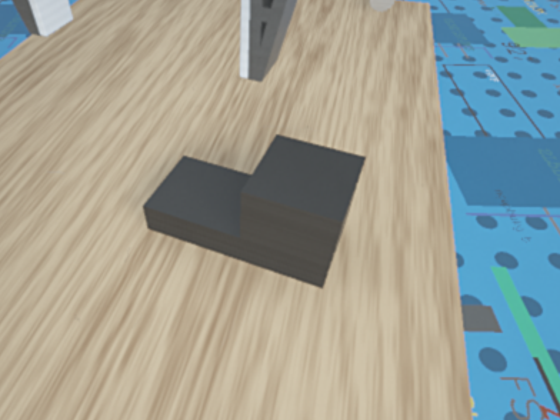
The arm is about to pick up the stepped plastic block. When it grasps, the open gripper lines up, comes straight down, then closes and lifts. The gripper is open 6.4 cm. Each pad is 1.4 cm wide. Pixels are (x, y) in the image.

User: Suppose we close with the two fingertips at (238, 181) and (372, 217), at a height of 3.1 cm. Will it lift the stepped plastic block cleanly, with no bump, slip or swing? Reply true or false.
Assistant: true
